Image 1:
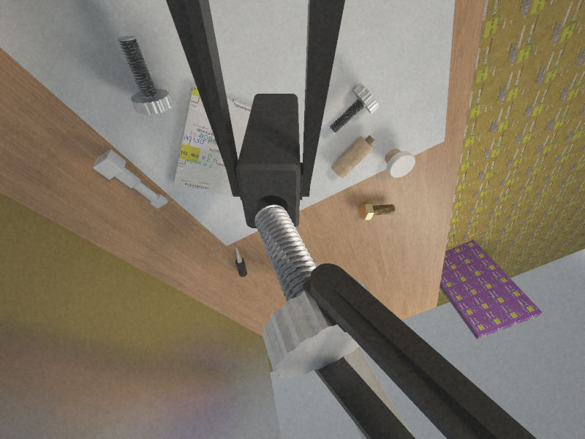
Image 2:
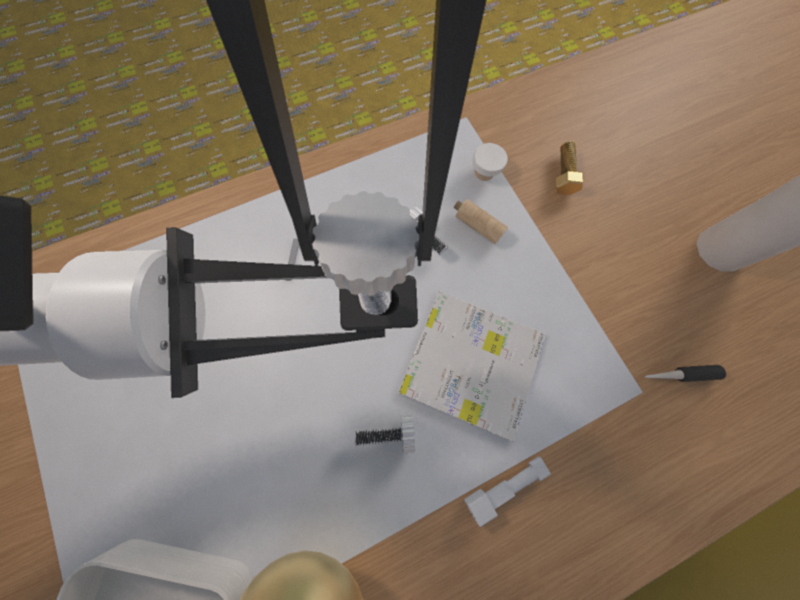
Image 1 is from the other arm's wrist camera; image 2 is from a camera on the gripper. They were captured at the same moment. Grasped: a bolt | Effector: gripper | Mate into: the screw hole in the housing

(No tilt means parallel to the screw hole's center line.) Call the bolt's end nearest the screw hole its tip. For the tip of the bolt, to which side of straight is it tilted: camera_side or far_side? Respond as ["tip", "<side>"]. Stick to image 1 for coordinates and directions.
["tip", "far_side"]
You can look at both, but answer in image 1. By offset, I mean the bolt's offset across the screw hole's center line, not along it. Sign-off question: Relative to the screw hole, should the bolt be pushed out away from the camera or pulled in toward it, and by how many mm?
Out away from the camera, 4.8 mm
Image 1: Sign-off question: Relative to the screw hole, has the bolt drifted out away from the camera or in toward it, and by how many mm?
In toward the camera, 4.8 mm
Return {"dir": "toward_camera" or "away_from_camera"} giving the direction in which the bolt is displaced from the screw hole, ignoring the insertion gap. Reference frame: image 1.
{"dir": "toward_camera"}
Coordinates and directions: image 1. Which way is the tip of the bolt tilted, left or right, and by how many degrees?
Left, 21 degrees
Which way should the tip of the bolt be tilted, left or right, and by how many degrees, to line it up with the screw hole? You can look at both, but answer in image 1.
Right, 21 degrees
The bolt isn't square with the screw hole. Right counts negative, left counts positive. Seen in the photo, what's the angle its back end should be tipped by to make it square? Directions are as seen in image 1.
21°
